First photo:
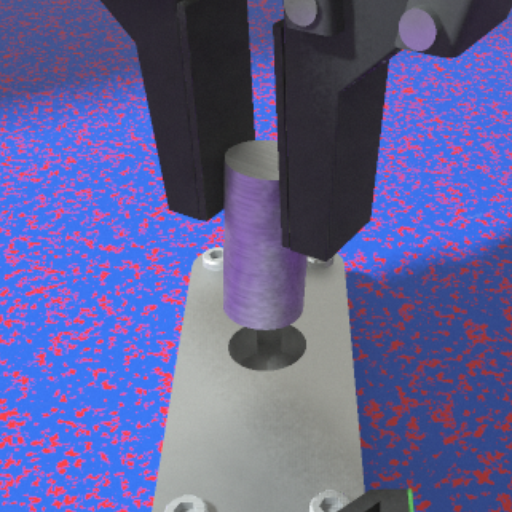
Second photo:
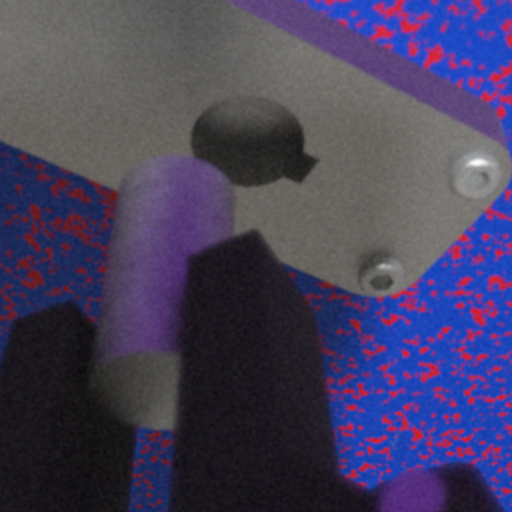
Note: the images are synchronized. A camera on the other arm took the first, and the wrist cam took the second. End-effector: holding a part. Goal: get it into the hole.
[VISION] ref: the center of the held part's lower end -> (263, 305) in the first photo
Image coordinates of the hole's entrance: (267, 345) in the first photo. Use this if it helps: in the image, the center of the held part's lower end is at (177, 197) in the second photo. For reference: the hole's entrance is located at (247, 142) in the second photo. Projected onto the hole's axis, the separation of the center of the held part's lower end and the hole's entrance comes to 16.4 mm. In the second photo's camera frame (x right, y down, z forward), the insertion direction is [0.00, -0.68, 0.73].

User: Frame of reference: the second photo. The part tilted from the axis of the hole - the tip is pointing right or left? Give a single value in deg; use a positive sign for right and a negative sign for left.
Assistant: +1
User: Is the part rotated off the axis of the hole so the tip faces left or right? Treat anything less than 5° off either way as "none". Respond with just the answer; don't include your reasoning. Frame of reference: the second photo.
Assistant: none
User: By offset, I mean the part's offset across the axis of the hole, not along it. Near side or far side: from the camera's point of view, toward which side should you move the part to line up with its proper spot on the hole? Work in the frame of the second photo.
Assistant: Far side
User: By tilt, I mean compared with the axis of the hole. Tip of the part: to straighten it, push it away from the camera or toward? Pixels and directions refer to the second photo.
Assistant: Away
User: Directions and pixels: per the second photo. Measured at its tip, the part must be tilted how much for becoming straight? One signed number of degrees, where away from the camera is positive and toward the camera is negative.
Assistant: +5°
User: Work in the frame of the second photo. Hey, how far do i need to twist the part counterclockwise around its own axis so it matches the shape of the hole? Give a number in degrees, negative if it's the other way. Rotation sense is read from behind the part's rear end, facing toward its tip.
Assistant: +32
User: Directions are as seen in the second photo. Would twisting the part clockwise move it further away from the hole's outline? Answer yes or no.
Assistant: Yes
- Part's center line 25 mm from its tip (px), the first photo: (269, 172)
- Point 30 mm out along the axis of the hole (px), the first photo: (259, 209)
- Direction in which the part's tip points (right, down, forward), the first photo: [-0.10, 0.79, 0.60]
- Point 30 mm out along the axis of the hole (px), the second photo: (244, 308)
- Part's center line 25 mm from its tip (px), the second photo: (158, 373)
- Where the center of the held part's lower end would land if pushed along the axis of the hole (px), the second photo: (184, 115)
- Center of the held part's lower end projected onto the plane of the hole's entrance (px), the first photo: (267, 377)
